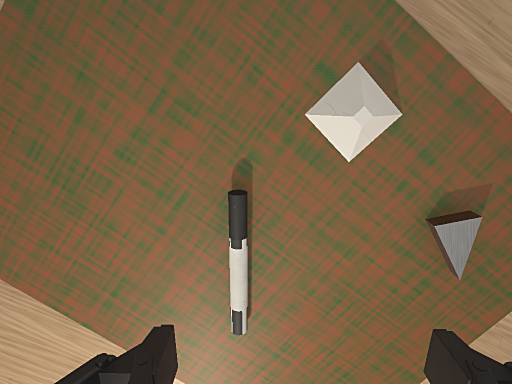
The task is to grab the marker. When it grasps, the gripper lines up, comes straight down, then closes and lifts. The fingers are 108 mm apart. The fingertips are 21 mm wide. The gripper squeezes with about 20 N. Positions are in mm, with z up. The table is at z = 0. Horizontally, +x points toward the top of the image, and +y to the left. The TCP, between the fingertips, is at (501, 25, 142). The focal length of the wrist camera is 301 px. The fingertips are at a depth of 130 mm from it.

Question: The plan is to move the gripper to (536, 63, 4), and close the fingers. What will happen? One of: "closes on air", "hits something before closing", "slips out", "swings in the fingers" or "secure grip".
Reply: secure grip
